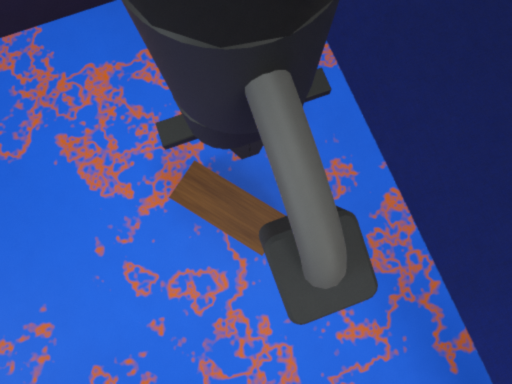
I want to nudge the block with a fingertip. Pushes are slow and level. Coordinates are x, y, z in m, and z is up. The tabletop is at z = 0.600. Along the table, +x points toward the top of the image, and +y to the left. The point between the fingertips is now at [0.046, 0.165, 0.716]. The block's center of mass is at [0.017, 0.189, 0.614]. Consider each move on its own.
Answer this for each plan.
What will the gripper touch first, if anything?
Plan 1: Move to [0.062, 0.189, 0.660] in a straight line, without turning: Nothing
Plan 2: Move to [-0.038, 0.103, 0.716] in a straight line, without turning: Nothing
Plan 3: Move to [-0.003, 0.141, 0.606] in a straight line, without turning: The block
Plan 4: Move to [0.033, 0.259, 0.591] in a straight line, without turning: The block
